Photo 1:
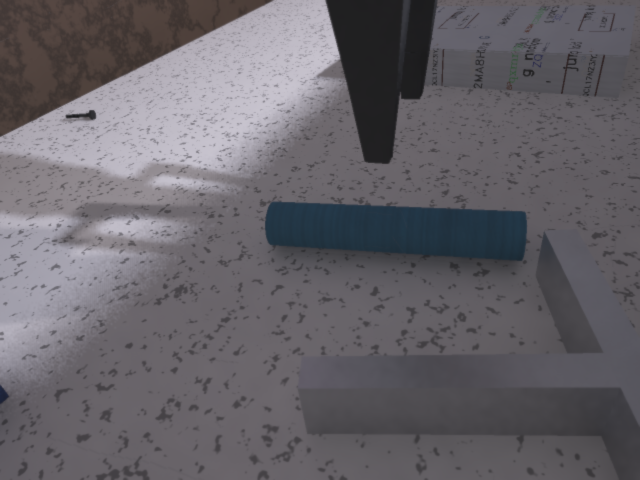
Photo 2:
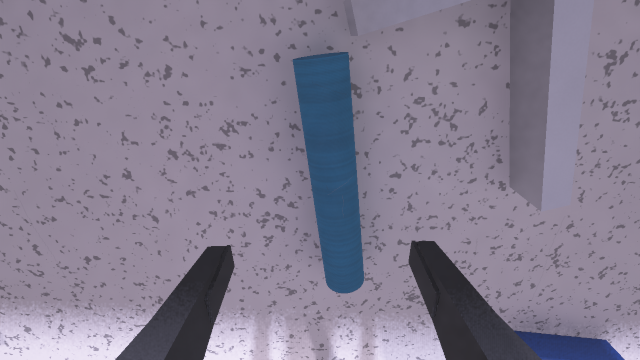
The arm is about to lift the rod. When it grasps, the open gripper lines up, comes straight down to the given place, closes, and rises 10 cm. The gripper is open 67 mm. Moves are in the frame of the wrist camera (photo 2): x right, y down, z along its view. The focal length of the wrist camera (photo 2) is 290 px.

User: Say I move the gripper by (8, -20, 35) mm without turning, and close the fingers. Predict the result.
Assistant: The fingers miss it, and close on air.

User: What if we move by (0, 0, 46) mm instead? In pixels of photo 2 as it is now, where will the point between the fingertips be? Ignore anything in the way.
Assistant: (320, 231)

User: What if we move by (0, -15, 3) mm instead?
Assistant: (321, 214)
